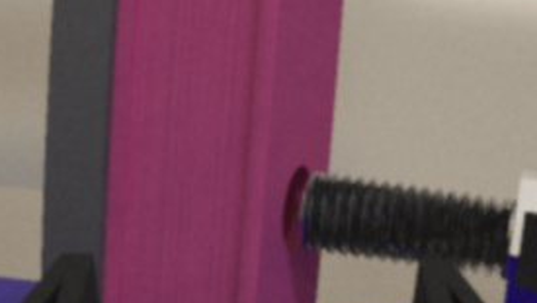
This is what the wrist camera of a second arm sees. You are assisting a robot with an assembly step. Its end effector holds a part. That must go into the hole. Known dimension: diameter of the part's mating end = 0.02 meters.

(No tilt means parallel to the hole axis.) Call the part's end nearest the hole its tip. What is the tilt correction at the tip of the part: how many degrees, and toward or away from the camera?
4° away from the camera
